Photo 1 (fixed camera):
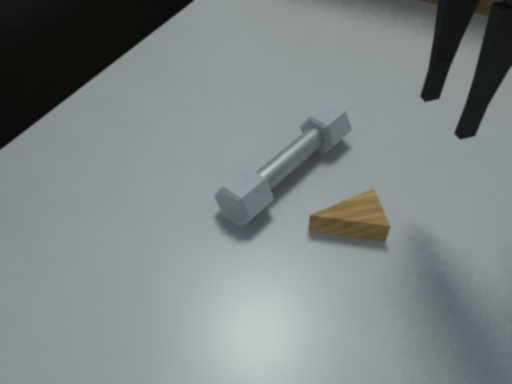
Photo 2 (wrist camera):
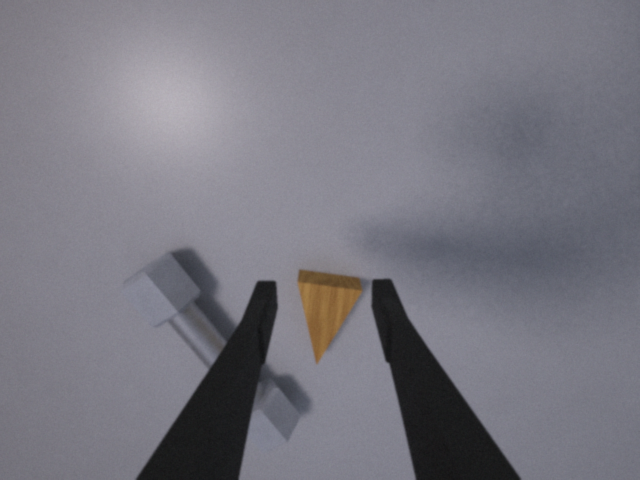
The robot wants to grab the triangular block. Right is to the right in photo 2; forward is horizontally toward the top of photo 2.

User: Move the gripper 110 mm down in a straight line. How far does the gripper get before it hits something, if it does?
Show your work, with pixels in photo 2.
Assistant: Path of the gripper's tip: (324, 294) to (323, 227)
Height above the table: 121 mm to 11 mm
Nothing is in the way.
Answer: All the way
